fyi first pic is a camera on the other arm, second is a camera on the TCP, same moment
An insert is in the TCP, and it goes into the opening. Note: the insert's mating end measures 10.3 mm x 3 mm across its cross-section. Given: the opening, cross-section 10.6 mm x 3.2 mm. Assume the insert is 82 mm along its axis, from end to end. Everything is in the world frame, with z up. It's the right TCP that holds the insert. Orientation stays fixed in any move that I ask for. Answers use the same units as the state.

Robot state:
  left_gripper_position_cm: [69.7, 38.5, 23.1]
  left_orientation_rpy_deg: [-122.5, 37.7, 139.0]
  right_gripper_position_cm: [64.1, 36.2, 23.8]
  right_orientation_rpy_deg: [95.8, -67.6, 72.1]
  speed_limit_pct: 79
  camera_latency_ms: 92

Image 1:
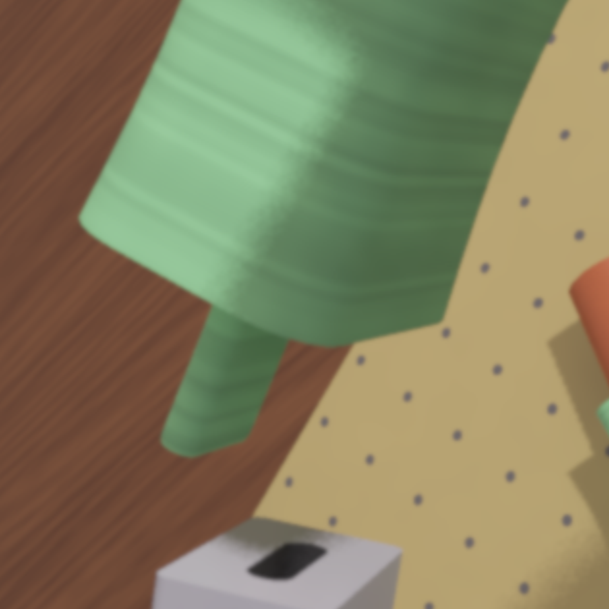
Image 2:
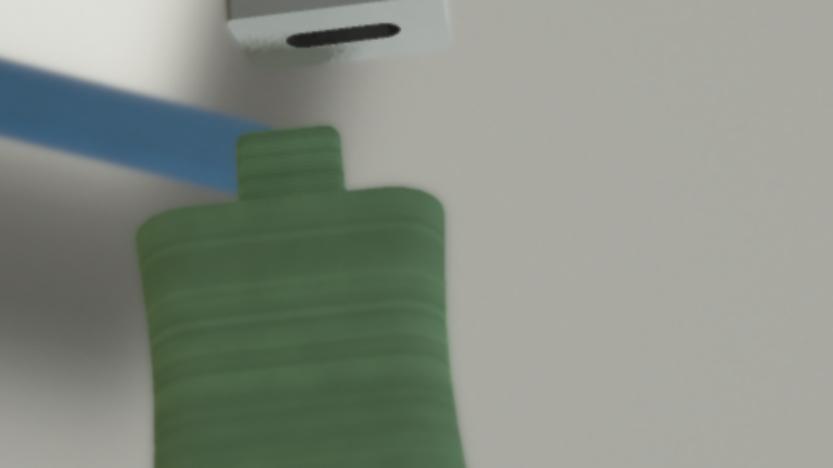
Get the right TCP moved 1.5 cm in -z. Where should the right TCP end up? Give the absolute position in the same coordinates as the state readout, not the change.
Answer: [64.1, 36.2, 22.3]
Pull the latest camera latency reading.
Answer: 92 ms
